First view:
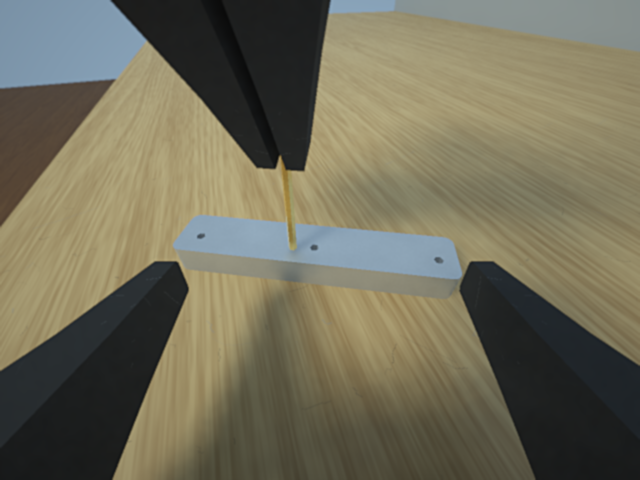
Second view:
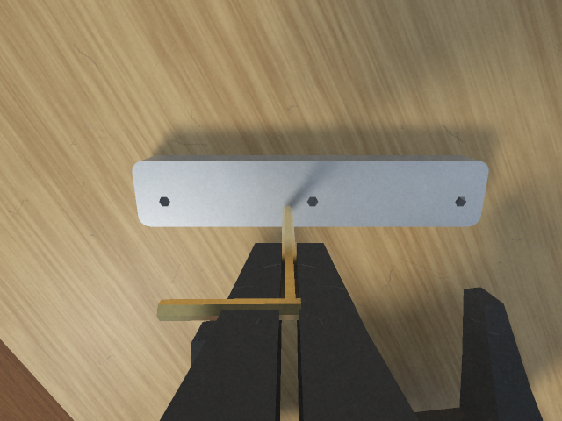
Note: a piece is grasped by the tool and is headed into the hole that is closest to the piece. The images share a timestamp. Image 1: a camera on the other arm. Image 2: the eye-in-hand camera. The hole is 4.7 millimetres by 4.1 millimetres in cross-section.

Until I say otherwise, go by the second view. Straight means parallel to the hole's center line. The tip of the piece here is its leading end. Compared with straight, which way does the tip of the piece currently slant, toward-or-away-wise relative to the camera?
Away from the camera
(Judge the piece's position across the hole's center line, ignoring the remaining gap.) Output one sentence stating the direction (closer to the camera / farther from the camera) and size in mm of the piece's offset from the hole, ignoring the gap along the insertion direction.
The piece is 1.9 mm farther from the camera.
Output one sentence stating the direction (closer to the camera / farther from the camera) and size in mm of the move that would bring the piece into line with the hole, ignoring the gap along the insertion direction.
Move it 1.9 mm closer to the camera.
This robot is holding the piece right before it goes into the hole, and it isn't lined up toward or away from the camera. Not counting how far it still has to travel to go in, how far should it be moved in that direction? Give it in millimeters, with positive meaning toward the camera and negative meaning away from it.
+1.9 mm
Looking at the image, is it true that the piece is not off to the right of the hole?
Yes
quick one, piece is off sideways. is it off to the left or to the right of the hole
to the left
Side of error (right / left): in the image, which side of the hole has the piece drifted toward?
Left
